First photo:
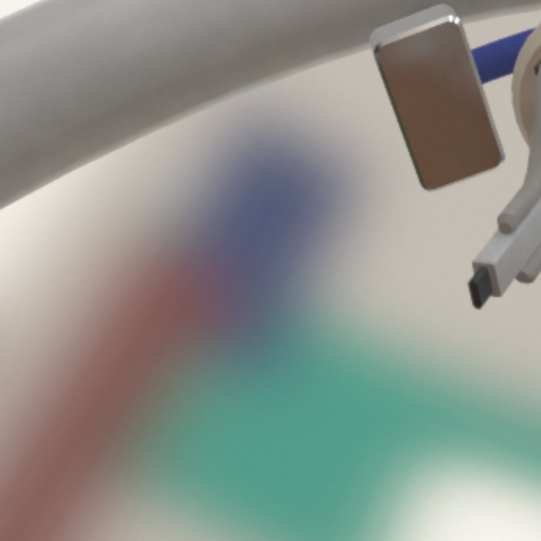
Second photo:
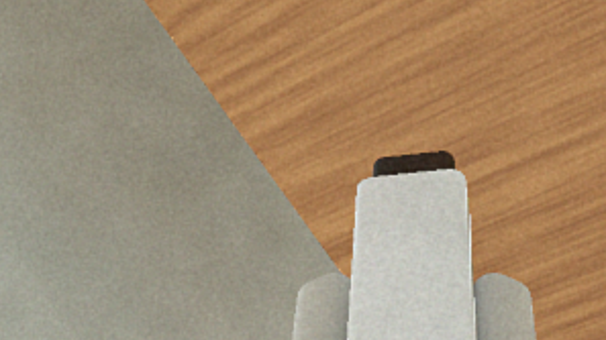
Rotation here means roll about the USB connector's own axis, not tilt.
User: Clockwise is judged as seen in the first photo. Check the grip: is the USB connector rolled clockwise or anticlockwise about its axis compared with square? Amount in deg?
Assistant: 7.0 deg clockwise
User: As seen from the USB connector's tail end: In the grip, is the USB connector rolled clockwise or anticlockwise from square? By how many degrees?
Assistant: 7.0 deg anticlockwise
